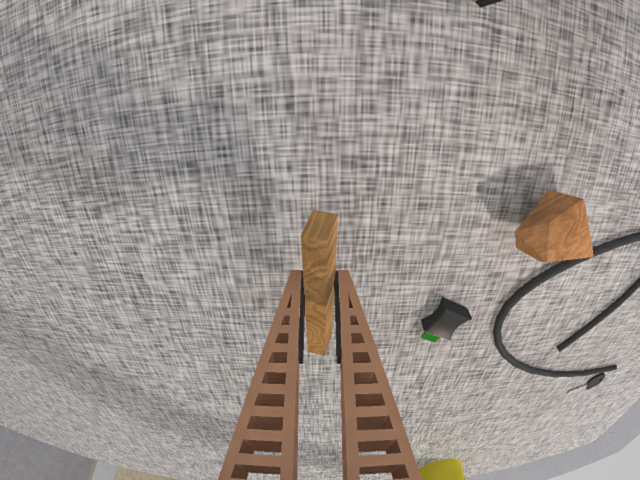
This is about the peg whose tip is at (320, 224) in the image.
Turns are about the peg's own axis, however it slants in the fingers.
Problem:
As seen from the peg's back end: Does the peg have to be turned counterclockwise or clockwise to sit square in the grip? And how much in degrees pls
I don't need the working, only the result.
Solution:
16.5° clockwise
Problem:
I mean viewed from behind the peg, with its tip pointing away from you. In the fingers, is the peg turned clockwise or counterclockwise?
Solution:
counterclockwise
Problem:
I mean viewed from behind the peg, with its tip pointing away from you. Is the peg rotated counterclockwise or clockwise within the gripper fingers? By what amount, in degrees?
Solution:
16.5° counterclockwise
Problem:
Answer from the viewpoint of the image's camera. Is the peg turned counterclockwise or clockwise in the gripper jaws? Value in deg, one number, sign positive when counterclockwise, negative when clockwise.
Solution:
-16.5
